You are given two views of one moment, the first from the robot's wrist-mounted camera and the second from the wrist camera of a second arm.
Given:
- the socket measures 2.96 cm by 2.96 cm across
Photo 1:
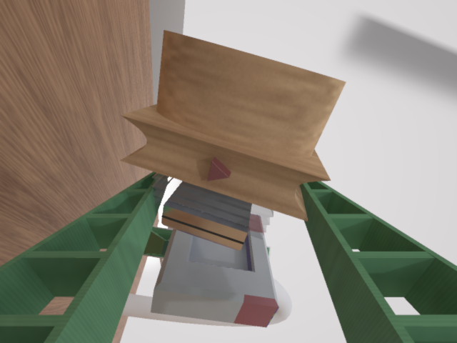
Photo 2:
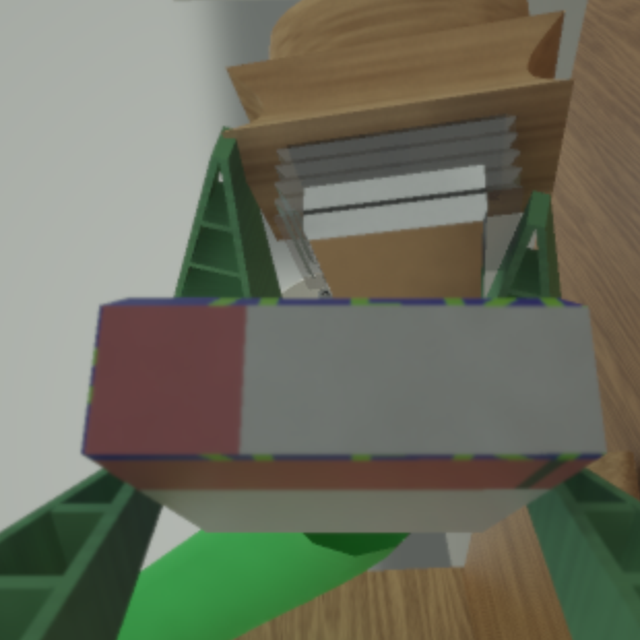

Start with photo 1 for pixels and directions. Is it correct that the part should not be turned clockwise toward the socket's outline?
Yes

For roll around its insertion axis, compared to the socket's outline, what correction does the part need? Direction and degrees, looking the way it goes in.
Counterclockwise 11°
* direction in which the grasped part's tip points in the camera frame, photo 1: [-0.25, 0.86, 0.45]

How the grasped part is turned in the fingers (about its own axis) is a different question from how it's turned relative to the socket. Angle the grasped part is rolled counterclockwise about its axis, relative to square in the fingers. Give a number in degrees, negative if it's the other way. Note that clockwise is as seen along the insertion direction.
-11
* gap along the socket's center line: 25.0 mm
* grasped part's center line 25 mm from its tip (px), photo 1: [225, 159]

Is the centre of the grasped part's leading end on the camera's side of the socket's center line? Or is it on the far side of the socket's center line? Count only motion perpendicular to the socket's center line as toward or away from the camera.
camera's side

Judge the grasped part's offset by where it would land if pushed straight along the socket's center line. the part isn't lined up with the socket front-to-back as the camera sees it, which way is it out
forward, toward the camera
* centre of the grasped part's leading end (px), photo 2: [402, 276]
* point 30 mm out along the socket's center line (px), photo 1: [237, 192]
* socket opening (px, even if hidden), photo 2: [343, 383]
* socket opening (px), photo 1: [222, 239]
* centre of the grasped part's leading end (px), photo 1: [210, 213]
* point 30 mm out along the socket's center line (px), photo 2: [343, 210]
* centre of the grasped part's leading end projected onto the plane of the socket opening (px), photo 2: [406, 409]
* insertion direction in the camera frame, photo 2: [0.00, 0.96, -0.28]
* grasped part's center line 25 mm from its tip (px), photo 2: [399, 160]
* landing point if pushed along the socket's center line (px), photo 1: [199, 255]

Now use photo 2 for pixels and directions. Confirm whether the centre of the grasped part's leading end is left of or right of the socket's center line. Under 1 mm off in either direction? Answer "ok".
right

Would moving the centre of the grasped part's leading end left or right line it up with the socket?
left
